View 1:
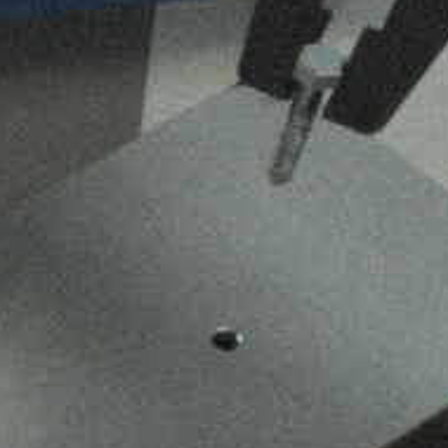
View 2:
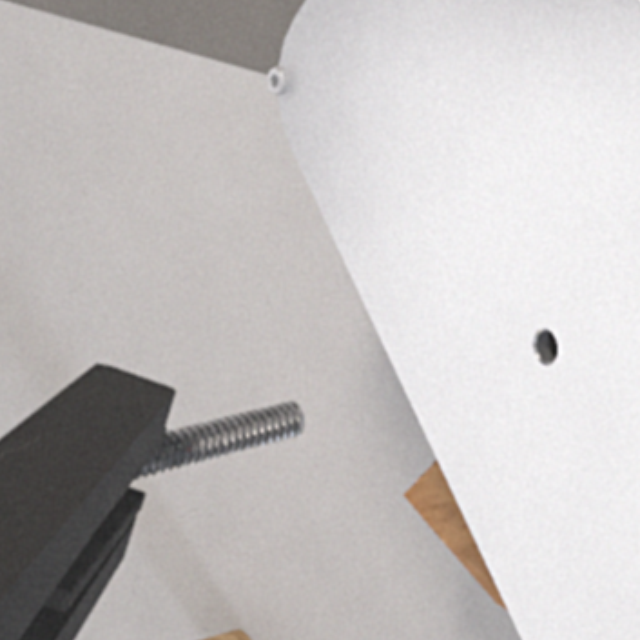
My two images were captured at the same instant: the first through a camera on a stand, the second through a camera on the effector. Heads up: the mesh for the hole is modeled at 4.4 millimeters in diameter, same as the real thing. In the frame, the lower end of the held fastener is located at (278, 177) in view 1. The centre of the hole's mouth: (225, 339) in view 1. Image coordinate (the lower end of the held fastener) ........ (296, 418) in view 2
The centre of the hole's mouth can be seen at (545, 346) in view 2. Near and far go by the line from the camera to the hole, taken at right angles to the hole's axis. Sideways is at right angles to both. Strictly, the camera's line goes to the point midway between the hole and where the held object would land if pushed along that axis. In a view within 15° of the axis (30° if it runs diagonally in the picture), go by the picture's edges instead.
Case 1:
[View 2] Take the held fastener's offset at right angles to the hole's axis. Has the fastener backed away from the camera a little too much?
No
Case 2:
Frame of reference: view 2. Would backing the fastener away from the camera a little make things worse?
No
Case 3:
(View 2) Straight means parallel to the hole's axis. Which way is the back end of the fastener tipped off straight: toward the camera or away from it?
The back end is tipped away from the camera.
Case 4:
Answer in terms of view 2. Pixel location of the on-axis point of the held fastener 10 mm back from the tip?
(200, 442)
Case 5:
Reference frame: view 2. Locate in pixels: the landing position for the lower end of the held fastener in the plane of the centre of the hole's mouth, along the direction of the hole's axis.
(552, 355)
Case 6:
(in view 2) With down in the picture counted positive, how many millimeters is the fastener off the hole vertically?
1.3 mm
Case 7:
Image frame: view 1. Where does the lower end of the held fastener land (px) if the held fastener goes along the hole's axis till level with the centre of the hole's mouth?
(231, 333)
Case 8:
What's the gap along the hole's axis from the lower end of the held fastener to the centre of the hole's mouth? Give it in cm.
3.59 cm
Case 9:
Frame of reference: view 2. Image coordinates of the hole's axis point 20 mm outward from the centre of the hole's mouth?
(415, 377)
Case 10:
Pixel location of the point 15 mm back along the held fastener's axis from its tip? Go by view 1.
(303, 111)
